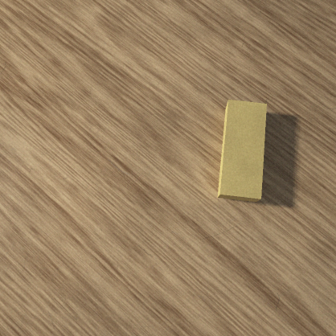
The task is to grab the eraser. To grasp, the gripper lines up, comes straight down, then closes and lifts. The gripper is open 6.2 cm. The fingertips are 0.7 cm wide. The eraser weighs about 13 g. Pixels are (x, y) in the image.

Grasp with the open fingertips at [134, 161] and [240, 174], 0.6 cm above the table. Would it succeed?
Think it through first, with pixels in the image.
Way in: a finger hits the eraser at [242, 177].
Answer: No.
